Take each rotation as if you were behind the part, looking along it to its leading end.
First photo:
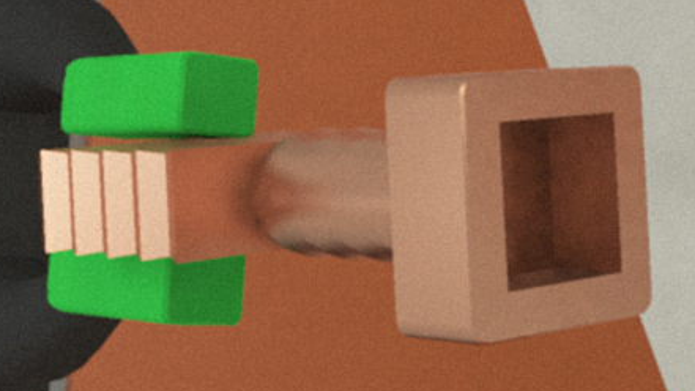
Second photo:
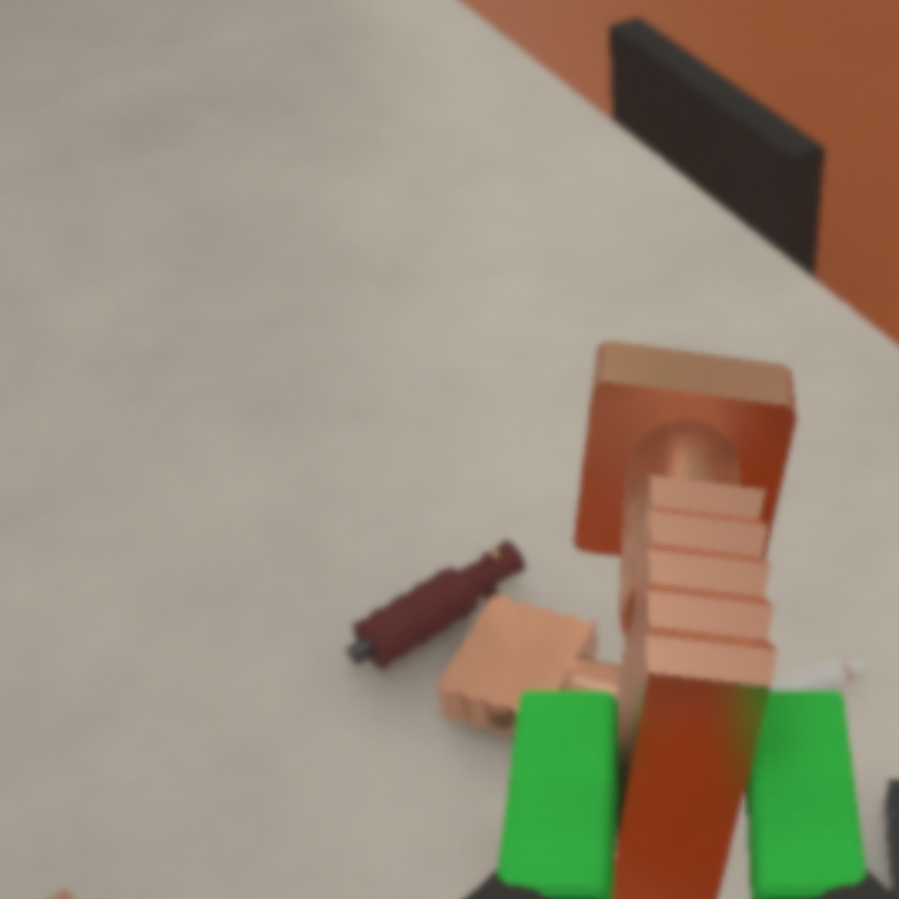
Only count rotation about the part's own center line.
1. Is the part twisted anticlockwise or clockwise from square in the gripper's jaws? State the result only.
Clockwise
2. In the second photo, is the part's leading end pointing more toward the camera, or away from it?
Away
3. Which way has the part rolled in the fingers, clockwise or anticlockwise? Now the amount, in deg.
Clockwise, 9 degrees
